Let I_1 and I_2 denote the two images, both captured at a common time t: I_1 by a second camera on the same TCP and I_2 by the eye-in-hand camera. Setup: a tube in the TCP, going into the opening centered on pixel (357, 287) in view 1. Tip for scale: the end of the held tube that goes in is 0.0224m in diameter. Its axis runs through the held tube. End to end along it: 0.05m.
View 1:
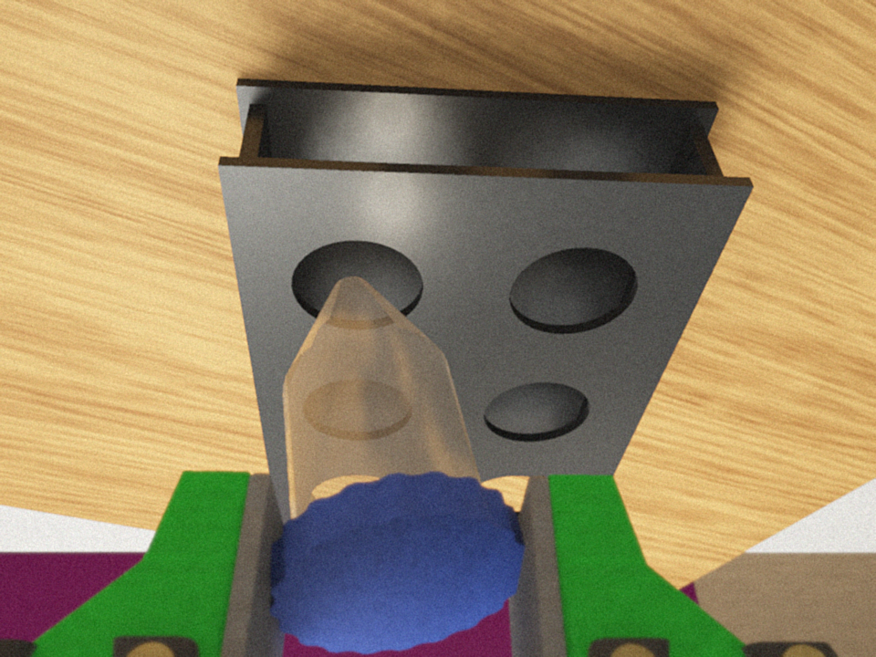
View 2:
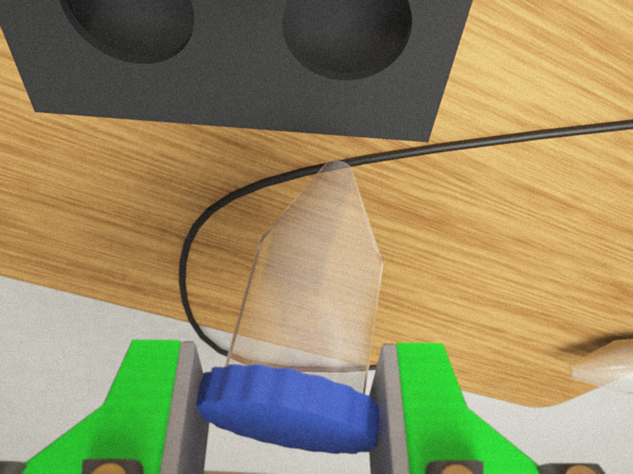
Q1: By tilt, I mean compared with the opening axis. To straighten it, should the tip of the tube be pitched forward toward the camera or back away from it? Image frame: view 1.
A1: The tip should be pitched forward toward the camera.

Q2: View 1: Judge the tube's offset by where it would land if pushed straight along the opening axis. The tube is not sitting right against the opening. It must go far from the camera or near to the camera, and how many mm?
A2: Far from the camera, by 19.2 mm.

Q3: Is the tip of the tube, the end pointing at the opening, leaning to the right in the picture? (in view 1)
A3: No

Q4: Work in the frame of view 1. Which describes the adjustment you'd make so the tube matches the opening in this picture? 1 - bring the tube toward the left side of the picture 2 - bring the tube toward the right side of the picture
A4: 2
